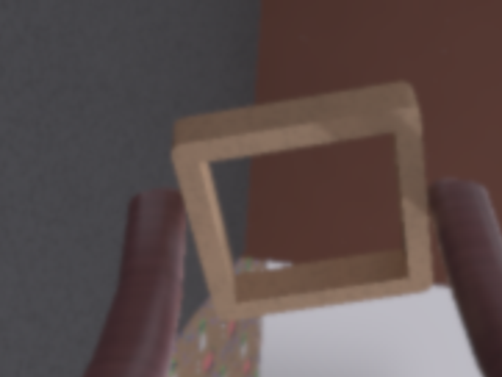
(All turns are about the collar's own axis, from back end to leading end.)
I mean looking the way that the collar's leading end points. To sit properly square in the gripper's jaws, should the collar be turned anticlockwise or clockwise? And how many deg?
Clockwise, 9°
